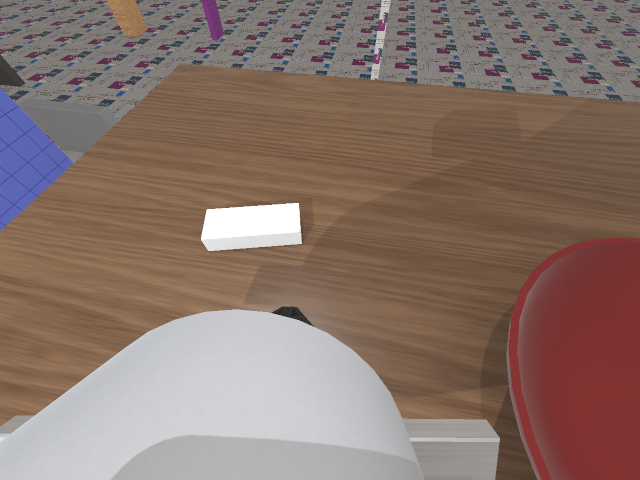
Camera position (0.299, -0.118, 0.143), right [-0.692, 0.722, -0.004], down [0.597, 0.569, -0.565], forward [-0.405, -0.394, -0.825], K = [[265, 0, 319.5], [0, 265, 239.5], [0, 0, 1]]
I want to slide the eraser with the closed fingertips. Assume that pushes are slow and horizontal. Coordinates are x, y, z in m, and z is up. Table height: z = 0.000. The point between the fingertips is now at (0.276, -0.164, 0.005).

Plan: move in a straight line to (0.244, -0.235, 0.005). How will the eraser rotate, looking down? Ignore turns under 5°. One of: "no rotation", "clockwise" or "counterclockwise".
counterclockwise

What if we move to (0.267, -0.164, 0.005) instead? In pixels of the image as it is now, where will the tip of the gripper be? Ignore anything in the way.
(300, 299)

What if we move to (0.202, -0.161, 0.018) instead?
(380, 220)

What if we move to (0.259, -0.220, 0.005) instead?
(249, 234)

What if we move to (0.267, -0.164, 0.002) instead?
(301, 302)

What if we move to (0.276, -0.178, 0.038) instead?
(260, 264)

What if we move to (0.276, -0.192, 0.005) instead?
(256, 277)
